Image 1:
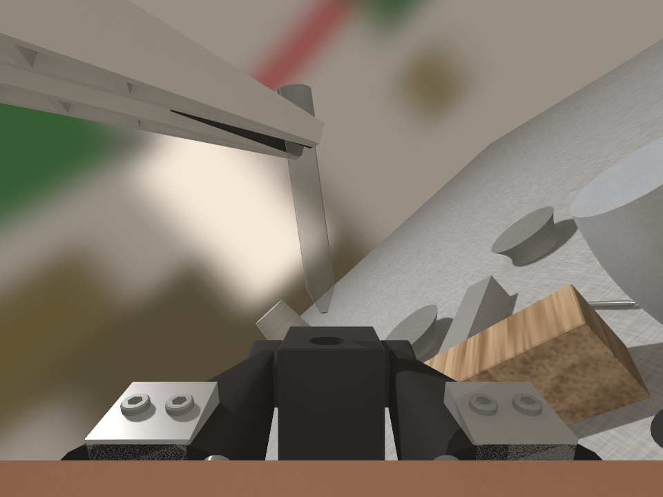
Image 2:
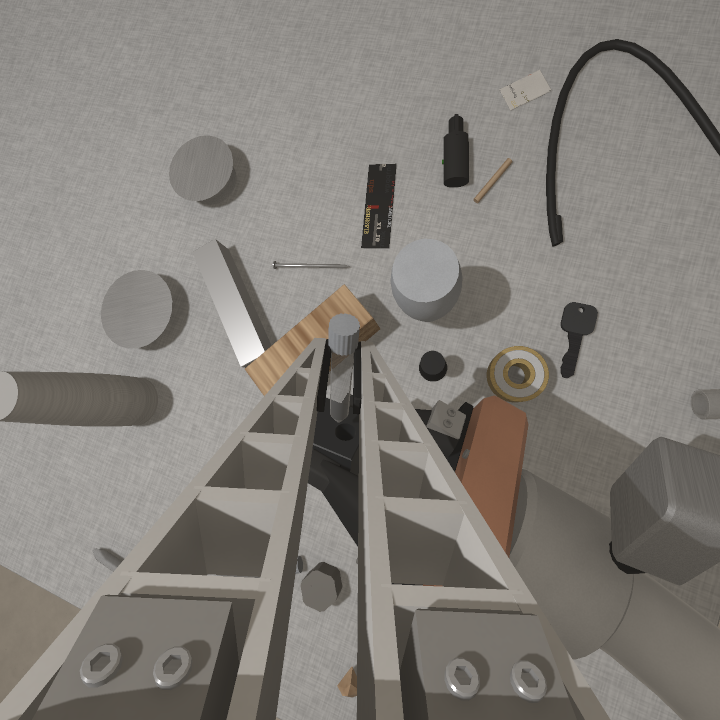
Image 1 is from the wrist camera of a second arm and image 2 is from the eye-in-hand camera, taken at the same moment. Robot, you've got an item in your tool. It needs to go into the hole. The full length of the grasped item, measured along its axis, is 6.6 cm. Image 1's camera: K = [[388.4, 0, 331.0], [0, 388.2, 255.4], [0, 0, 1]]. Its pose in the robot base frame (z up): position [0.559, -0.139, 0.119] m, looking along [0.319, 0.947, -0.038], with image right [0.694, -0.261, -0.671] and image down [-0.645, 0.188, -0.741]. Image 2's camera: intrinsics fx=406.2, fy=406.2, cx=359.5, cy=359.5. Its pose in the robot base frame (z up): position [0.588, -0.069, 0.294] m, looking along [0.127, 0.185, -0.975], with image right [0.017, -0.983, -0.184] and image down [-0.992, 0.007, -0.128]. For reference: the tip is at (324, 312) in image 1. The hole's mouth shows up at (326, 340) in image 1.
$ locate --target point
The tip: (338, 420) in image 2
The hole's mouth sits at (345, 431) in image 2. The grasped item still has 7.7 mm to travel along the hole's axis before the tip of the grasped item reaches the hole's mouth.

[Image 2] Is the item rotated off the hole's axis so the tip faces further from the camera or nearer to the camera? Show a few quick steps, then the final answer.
If it were straight, the item would be seen about 38° from end-on
It's seen about 30° from end-on
Its back end leans 38 - 30 = 8° nearer to the camera, so its tip points further from the camera
Answer: further
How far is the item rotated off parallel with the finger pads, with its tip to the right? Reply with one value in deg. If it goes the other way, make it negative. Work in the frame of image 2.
0
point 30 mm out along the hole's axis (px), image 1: (326, 239)
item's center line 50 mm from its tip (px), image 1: (300, 147)
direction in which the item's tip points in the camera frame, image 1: [0.14, 0.99, 0.07]
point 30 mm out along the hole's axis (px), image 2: (349, 390)
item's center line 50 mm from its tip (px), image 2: (342, 354)
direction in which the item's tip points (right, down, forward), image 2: [-0.07, 0.62, 0.78]
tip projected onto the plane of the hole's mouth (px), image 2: (338, 430)
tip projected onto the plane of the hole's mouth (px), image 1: (324, 337)
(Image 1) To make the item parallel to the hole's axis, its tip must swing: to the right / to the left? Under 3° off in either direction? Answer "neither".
left
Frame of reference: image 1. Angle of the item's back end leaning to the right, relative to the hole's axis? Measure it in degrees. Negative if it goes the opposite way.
-8
